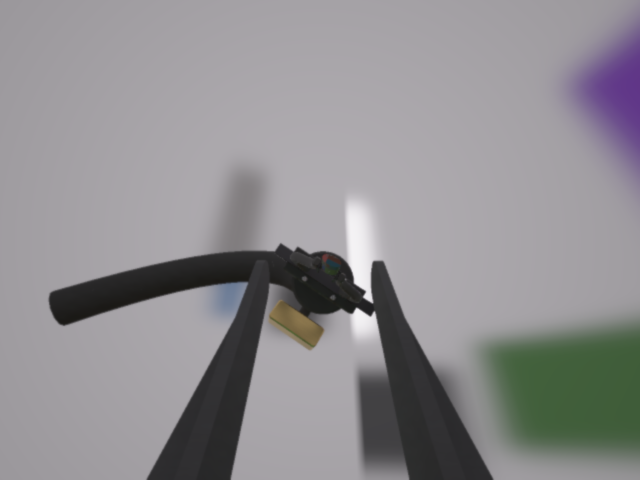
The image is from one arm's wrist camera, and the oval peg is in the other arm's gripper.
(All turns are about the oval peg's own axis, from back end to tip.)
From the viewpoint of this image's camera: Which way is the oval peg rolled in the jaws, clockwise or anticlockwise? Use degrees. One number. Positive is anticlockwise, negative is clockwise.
7.1

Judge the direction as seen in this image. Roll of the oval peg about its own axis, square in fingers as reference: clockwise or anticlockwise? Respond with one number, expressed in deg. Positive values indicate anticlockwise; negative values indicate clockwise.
7.1
